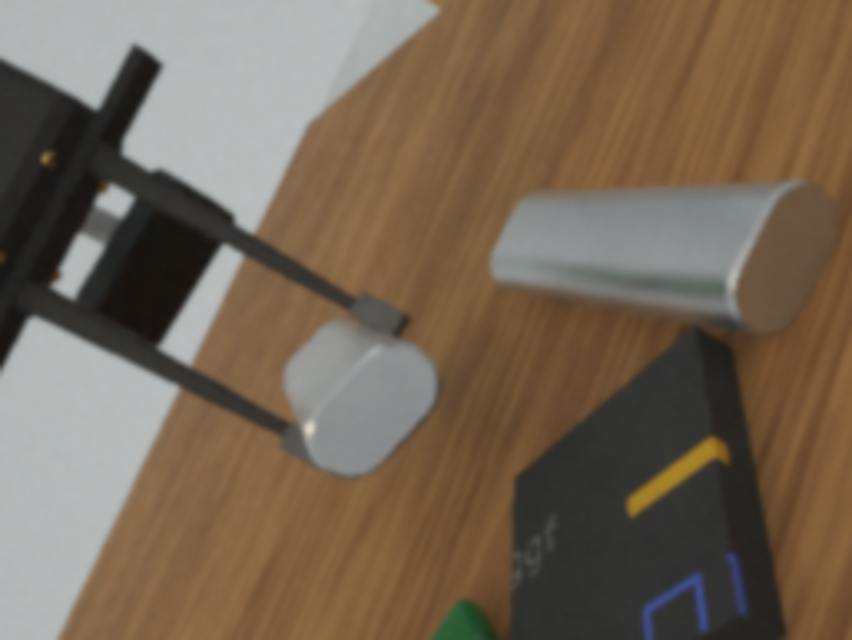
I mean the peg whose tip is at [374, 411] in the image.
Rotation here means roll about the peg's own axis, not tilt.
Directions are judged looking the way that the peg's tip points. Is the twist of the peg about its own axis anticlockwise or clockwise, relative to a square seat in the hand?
Anticlockwise
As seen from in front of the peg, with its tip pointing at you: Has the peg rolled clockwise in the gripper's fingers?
Yes
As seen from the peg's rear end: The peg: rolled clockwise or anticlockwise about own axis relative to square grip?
Anticlockwise
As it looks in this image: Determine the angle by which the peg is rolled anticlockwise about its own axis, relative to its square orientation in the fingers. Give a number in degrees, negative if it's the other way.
-15
